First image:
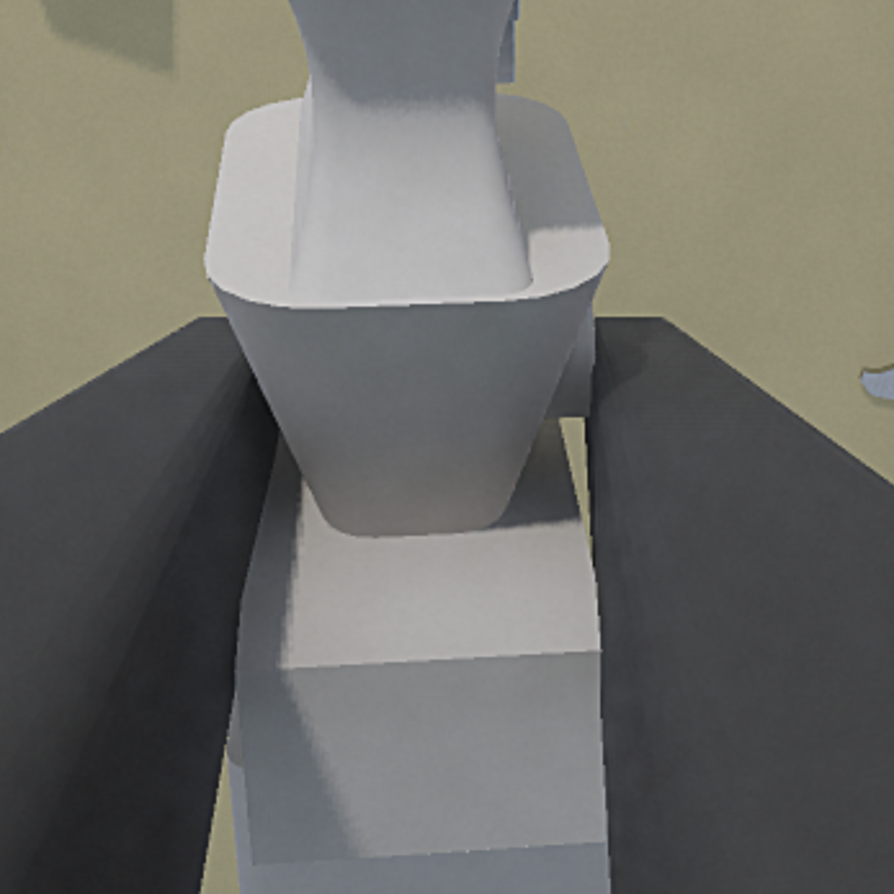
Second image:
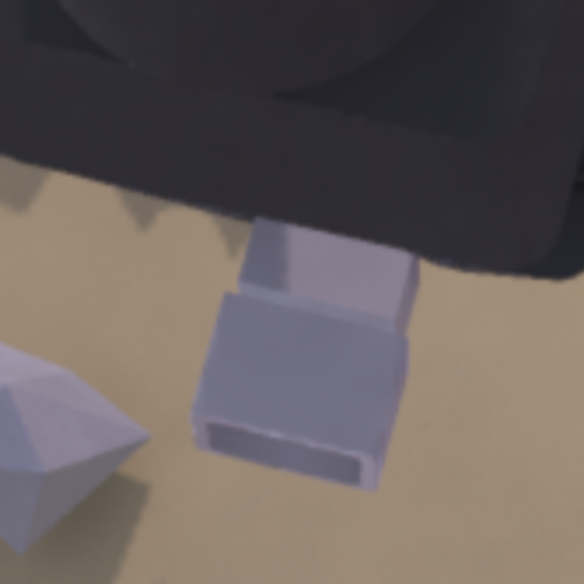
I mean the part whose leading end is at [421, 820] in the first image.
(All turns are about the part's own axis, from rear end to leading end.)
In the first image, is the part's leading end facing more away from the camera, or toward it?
Away

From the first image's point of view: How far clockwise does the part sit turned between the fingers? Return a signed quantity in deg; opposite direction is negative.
-5
